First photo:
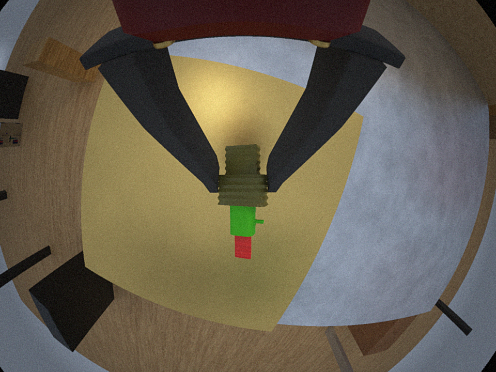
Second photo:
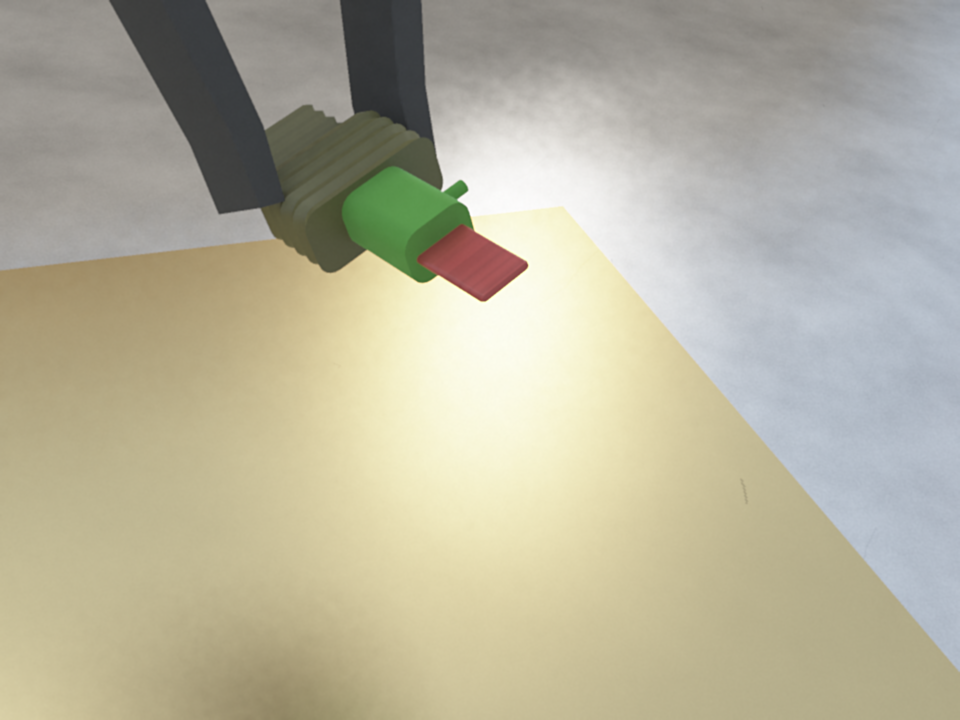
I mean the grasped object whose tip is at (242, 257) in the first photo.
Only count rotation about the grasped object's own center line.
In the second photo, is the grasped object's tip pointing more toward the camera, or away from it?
Toward

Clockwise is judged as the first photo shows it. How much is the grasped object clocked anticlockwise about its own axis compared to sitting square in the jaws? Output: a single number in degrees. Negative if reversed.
-20

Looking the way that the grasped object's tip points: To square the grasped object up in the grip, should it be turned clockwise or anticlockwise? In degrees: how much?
20° anticlockwise

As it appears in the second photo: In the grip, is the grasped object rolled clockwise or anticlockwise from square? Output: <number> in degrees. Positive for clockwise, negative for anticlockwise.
-20

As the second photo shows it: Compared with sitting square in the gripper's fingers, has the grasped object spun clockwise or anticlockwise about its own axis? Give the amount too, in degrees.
20° anticlockwise
